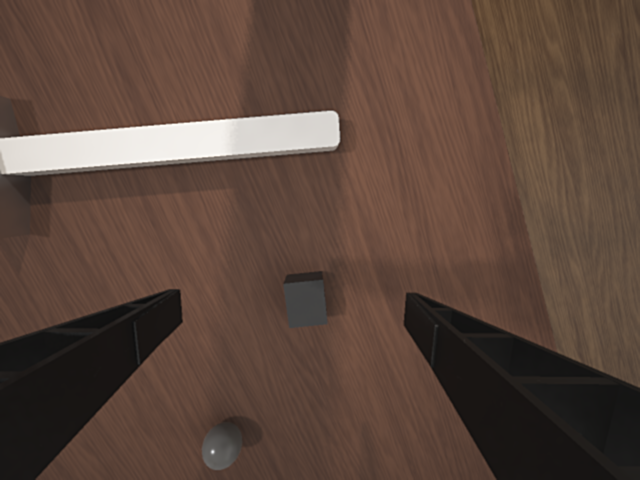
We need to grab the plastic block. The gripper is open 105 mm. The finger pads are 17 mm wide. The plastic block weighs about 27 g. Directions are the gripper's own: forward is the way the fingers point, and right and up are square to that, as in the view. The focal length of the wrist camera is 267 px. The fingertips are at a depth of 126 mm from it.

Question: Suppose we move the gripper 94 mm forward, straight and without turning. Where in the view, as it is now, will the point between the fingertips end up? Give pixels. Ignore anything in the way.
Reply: [303, 258]

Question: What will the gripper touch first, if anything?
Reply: Nothing
